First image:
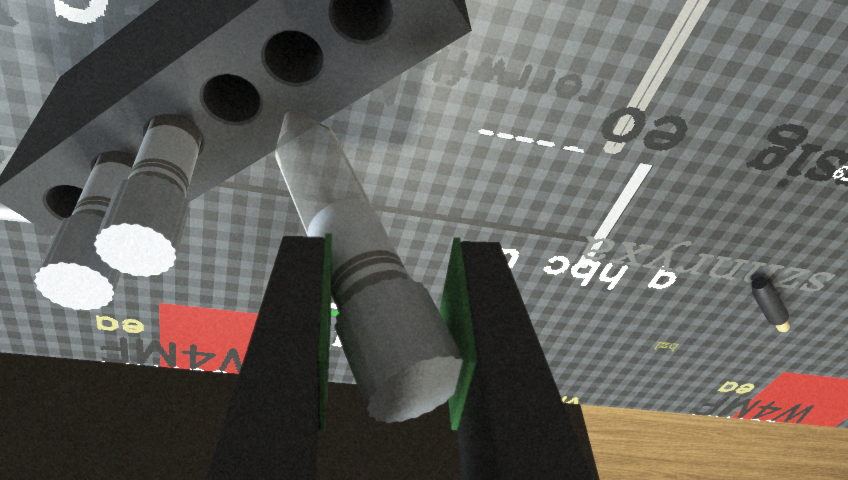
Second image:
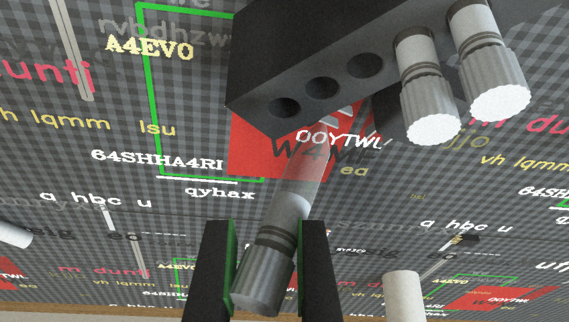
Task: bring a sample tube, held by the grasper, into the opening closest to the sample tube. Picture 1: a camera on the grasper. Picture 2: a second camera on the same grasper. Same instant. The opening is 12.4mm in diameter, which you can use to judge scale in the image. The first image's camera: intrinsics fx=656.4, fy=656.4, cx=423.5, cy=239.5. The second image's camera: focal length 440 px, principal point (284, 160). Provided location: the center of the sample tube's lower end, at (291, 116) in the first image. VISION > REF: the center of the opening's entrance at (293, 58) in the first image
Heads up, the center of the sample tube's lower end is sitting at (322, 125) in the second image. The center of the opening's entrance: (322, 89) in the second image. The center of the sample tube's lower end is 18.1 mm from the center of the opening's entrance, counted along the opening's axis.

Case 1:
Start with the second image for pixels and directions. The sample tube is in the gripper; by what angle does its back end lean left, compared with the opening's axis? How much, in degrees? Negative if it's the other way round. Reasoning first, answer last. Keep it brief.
Leading end at (322, 125)
50 mm back along its center line: (271, 256)
If it were straight, that would be at (330, 266)
The difference has a component of 58.8 px left
At about 3.56 px/mm, that's 58.8 / 3.56 = 16.5 mm
Its back end leans asin(16.5 / 50) = 19° that way, so its leading end points right
Final answer: 19
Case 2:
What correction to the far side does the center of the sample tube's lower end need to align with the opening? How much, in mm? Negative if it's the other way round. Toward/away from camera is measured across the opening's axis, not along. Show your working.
The second image: leading end at (322, 125), opening at (322, 89)
The first image: leading end at (291, 116), opening at (293, 58)
Let g be the gap along the axis, d the offset away from the second image's camera, and s the offset to the right in the second image
s ≈ -0.7 mm
In the second image it looks 12.0 mm out along the axis: 0.74 g + 0.67 d = 12.0
In the first image it looks 10.8 mm out along the axis: 0.51 g - 0.83 d + 0.23 s = 10.8
Solving: g = 18.1 mm, d = -2.1 mm
Final answer: 2.1
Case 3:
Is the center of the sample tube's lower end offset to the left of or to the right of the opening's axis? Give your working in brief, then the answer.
Leading end at (322, 125), opening at (322, 89)
Gap along the axis ≈ 18.1 mm
Pushed straight in, it lands at (319, 85)
Its miss has a component of 1.8 px left
Scale that way ≈ 2.74 px/mm
Offset = 1.8 / 2.74 = 0.7 mm
Final answer: Left
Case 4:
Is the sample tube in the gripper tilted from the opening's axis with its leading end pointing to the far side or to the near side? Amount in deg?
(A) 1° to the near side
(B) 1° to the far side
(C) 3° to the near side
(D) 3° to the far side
D
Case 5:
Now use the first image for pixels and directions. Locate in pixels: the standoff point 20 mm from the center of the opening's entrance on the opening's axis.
(285, 113)
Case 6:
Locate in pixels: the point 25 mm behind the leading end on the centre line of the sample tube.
(330, 199)
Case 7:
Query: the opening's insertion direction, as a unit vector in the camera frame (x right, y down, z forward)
[-0.06, -0.71, 0.70]
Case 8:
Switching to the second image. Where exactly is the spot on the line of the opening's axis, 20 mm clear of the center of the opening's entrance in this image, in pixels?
(324, 132)
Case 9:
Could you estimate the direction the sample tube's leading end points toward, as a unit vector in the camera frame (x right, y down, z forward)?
[0.33, -0.78, 0.53]
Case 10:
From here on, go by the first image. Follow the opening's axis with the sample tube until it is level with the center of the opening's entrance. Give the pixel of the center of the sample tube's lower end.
(298, 67)
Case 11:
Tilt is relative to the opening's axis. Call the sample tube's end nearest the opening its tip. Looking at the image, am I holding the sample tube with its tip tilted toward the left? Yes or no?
Yes
